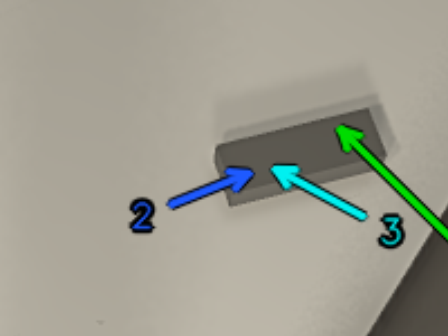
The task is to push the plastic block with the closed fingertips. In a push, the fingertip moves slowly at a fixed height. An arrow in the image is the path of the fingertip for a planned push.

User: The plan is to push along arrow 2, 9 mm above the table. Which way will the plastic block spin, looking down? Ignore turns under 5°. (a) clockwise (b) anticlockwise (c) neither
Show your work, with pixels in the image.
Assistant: The push goes from [171, 204] to [248, 173].
In the image, it goes mostly right.
The center of mass is at [299, 157].
The push's line passes through the center of mass.
Pushing right, through the center of mass, slides it with almost no turn.
Answer: c
